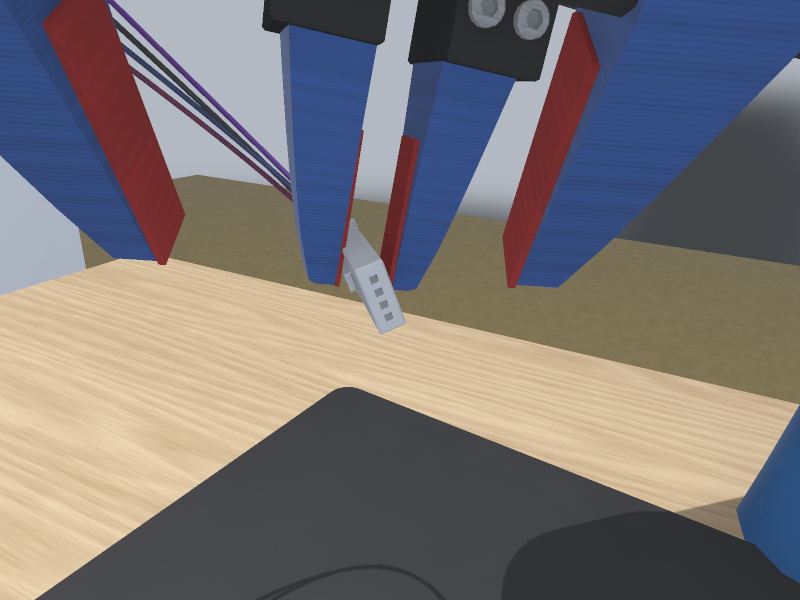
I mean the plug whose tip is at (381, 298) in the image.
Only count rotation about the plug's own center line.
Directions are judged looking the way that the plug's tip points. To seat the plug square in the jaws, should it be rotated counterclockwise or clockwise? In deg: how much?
Counterclockwise, 30°
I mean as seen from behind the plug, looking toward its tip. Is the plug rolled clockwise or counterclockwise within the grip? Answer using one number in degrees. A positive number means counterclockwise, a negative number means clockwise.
-30
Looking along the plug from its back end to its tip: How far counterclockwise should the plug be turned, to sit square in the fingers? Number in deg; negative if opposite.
30
